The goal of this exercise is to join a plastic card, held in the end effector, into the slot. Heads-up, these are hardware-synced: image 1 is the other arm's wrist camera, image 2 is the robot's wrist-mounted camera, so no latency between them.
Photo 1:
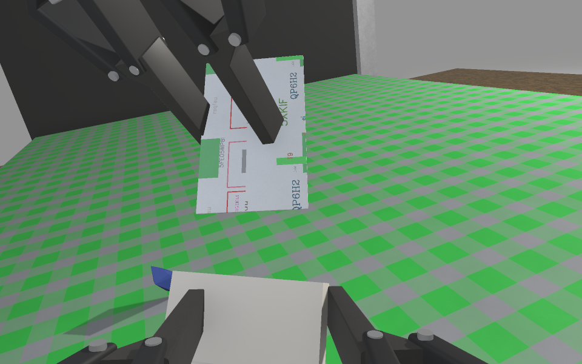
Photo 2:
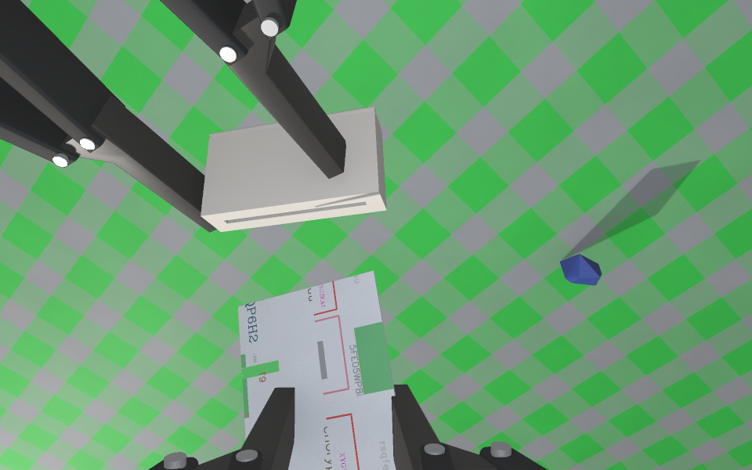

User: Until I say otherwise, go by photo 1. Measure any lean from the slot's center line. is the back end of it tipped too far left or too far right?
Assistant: left

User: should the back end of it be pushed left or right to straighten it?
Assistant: right

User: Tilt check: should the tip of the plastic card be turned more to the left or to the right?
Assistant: left

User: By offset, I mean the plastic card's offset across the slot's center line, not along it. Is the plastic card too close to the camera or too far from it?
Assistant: Too far

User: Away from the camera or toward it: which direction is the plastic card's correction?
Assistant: Toward the camera.

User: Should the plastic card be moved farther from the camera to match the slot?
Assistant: No

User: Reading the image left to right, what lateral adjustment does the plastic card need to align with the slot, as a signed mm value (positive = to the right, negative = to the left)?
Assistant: +2.6 mm

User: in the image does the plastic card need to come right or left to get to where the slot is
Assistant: right

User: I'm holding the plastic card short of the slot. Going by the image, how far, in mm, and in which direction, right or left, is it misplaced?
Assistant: 2.6 mm, left

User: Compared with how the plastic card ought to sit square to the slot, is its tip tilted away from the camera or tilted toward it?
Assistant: Toward it
